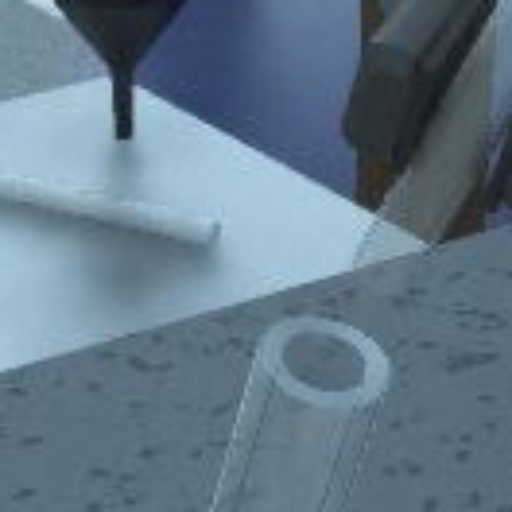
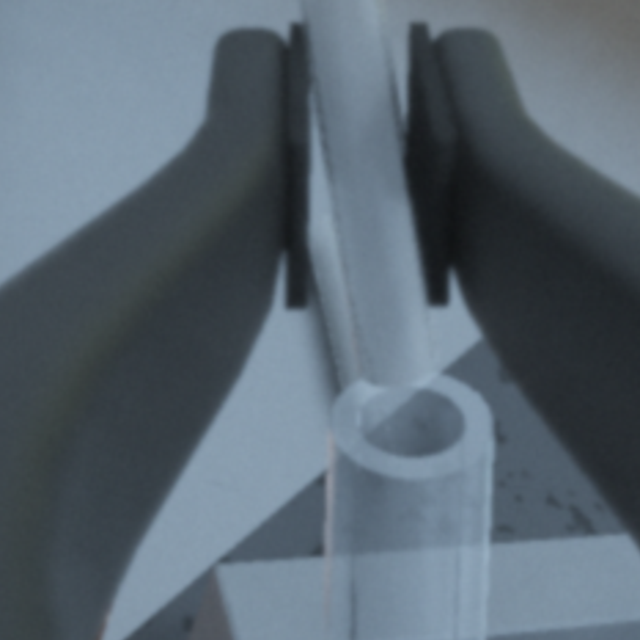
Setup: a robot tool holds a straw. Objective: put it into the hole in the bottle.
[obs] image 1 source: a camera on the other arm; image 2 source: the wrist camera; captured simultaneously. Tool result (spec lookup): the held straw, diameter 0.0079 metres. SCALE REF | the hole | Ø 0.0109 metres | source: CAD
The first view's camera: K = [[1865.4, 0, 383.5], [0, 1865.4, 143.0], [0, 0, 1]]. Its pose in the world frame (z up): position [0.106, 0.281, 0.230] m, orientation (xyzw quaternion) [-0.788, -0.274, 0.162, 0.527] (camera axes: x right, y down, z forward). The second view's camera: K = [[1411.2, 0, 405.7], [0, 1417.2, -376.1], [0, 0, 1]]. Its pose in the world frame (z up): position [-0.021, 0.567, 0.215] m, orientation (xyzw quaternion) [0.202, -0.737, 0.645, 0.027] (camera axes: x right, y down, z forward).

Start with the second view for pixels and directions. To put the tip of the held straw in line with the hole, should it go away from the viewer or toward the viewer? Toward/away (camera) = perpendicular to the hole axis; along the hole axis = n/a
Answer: away

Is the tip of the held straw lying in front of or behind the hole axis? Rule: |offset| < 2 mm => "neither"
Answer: in front

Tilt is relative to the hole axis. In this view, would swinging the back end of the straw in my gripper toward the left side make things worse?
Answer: Yes

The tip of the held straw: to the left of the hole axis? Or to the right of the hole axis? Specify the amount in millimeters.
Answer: 1.6 mm left

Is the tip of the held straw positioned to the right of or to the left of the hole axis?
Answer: left
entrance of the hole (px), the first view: (324, 361)
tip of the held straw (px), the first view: (380, 272)
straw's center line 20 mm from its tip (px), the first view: (451, 153)
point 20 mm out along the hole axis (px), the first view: (365, 232)
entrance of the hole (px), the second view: (411, 420)
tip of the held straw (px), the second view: (397, 360)
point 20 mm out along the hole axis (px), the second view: (418, 231)
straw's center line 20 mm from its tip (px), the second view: (366, 161)
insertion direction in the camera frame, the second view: [-0.03, 0.99, 0.10]
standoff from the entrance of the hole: 10.7 mm
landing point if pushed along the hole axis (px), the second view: (393, 466)
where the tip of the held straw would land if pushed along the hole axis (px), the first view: (358, 339)

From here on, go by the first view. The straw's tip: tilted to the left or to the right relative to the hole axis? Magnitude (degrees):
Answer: 10 degrees left

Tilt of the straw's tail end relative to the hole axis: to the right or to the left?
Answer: right
